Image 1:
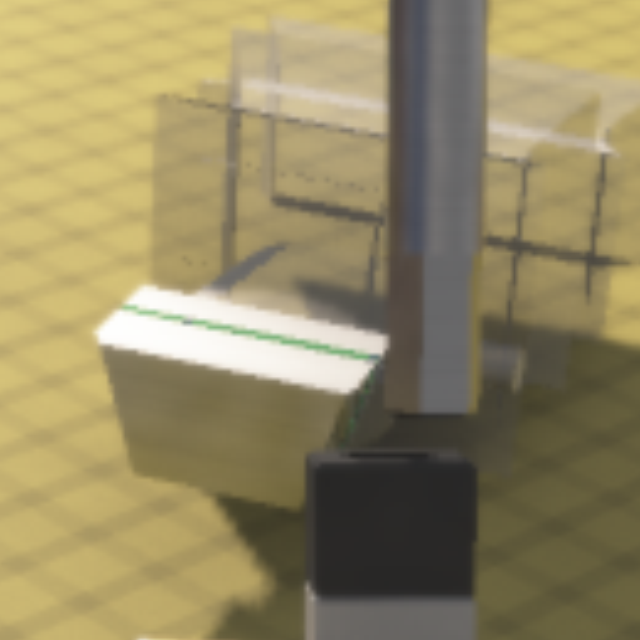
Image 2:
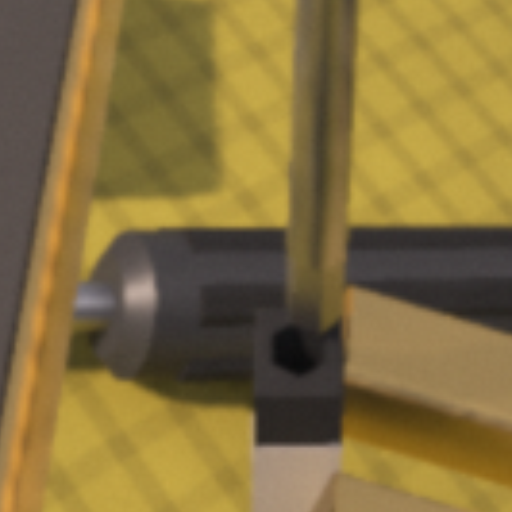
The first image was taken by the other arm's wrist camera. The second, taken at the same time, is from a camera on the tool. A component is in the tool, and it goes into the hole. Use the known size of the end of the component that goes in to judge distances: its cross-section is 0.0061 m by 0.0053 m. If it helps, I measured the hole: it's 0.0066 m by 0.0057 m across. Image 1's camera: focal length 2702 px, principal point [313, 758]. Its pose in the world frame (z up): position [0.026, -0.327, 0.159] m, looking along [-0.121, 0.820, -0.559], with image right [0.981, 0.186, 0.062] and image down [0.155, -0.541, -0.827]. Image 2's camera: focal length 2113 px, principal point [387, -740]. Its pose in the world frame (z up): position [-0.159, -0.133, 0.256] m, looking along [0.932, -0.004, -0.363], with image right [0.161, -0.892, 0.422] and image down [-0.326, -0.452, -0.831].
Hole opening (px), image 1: [389, 456]
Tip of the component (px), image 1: [431, 416]
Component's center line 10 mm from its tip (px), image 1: [434, 253]
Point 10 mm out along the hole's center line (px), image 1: [391, 295]
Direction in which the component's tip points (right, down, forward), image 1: [-0.01, 0.98, 0.20]
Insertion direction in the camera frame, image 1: [0.00, 0.98, 0.20]
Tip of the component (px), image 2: [314, 309]
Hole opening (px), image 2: [299, 348]
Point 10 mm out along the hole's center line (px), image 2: [301, 283]
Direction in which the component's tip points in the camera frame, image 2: [-0.04, 0.89, 0.45]
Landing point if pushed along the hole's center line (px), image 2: [313, 326]
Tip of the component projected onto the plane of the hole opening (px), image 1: [431, 458]

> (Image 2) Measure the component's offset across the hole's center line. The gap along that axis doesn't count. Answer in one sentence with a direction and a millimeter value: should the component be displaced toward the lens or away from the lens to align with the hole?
It should be displaced 2.5 mm toward the lens.

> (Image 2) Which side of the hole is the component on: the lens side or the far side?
the far side
